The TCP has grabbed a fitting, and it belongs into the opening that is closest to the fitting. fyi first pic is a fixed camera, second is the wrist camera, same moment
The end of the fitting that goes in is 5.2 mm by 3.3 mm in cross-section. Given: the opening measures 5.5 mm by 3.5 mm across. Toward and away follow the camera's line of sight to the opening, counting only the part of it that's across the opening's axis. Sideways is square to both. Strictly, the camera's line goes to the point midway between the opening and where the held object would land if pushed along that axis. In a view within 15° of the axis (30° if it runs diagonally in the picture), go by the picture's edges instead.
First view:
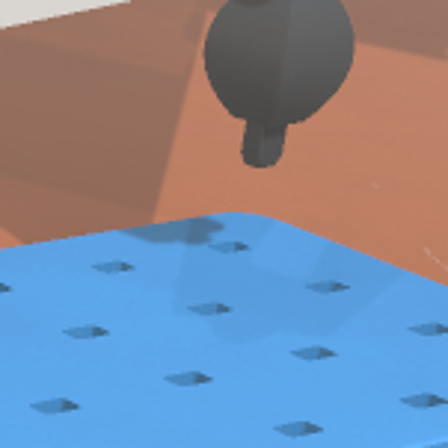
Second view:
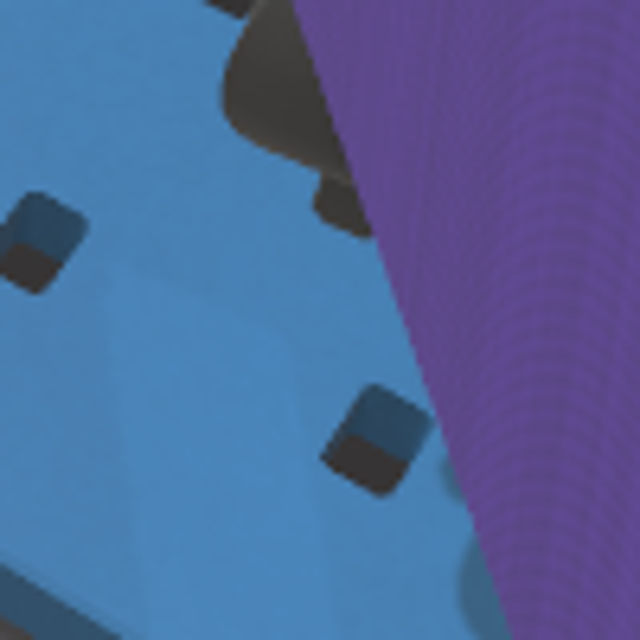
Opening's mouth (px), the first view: (229, 247)
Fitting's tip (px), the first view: (259, 164)
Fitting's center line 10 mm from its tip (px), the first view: (272, 88)
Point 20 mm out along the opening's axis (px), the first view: (250, 98)
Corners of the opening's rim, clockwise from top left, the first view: (204, 245), (234, 240), (253, 248), (223, 253)
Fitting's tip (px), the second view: (357, 199)
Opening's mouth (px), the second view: (378, 440)
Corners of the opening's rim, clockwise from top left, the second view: (369, 378), (440, 419), (387, 503), (315, 461)
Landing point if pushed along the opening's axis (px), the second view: (297, 357)
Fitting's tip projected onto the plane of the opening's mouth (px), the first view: (245, 259)
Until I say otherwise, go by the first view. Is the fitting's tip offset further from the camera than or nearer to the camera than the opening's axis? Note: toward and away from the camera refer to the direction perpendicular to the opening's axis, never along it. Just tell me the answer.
Nearer
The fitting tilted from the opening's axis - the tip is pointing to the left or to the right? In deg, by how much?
Left, 1.5°
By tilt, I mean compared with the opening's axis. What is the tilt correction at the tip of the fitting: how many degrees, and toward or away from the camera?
1.6° away from the camera
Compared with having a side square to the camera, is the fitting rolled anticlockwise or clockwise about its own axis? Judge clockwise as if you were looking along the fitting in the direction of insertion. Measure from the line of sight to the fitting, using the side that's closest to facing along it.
Clockwise
